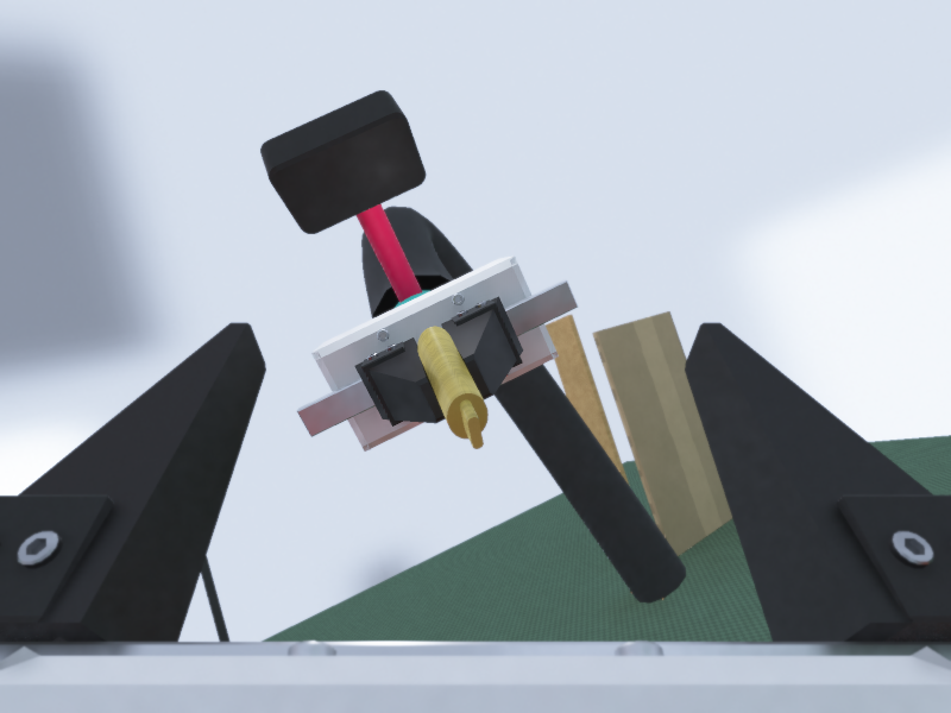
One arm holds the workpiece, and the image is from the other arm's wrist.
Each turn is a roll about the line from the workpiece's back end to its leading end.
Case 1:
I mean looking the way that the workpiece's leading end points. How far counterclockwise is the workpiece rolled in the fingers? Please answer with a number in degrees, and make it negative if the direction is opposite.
11

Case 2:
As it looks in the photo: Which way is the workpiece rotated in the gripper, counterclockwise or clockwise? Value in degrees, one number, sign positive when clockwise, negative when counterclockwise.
11

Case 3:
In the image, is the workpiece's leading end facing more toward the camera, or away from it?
Toward

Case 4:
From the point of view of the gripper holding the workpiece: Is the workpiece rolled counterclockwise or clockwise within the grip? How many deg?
11 degrees counterclockwise

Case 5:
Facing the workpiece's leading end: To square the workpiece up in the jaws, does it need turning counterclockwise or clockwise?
Counterclockwise
